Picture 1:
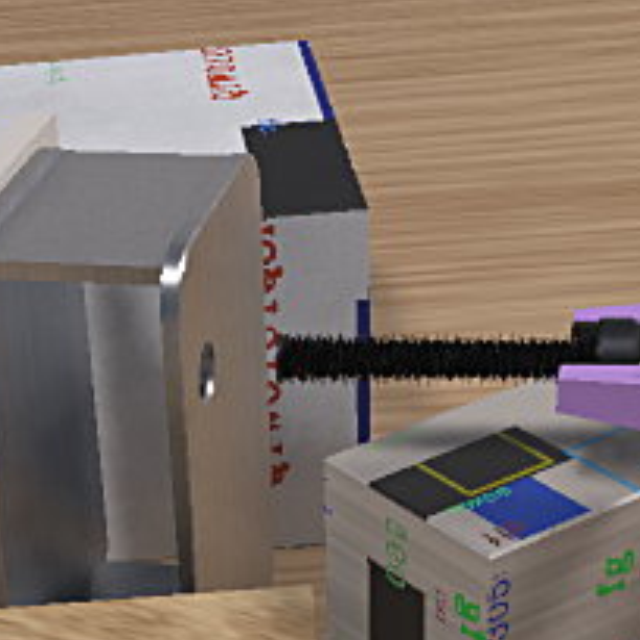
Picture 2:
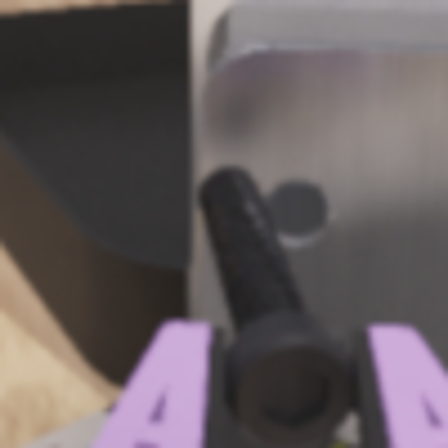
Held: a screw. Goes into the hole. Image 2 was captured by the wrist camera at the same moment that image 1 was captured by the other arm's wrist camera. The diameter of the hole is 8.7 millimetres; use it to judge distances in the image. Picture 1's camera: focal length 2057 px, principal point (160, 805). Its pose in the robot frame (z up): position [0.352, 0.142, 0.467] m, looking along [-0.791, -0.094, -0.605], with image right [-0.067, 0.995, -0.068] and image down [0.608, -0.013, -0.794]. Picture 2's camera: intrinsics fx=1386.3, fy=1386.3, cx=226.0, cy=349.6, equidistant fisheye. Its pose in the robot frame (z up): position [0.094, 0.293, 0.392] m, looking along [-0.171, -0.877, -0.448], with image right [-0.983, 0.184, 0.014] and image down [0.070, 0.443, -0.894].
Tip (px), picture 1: (277, 358)
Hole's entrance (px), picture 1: (206, 372)
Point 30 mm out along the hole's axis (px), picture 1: (394, 382)
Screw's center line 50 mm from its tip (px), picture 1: (615, 360)
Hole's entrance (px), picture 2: (297, 211)
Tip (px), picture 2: (227, 193)
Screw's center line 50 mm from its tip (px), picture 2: (290, 381)
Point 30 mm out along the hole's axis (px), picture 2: (305, 302)
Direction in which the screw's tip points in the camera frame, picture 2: [-0.12, -0.46, 0.88]
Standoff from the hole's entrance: 0.014 m
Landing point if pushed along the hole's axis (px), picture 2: (229, 158)
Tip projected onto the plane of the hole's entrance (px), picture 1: (188, 353)

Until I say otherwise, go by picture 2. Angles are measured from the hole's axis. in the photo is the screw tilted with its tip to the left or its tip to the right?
left

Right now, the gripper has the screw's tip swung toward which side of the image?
Left

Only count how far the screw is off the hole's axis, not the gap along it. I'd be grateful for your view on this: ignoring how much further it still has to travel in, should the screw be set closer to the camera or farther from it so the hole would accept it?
farther

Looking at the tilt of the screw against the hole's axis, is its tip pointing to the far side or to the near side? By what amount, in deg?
Near side, 0.9°

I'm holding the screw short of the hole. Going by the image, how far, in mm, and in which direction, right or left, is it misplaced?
9 mm, left

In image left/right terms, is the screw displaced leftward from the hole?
Yes

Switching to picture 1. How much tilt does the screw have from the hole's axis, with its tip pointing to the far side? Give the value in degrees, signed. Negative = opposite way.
-7.0

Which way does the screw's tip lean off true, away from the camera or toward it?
Toward

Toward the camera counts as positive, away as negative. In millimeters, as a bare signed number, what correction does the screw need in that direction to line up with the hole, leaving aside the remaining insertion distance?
-12

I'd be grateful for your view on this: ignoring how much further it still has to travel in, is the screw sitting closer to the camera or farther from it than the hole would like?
closer
